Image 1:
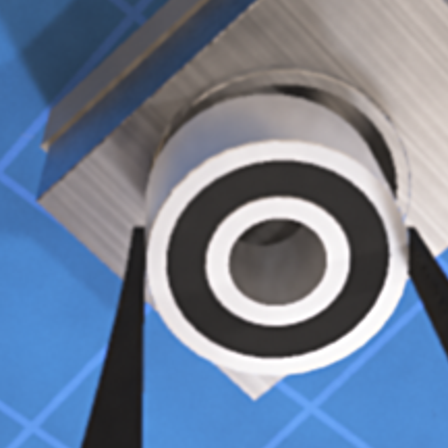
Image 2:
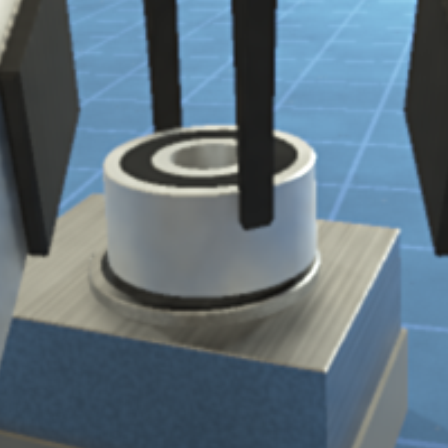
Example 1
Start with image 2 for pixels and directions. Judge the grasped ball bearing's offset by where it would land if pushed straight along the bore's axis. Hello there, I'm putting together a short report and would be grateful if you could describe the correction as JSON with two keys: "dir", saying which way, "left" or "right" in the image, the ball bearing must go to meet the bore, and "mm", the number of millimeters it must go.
{"dir": "left", "mm": 1.9}
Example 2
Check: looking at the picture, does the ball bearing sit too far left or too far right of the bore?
Too far right
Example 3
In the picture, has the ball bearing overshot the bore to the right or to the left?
It has overshot to the right.
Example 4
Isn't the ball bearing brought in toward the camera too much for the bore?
Yes
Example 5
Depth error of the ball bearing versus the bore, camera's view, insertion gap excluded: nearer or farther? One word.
nearer
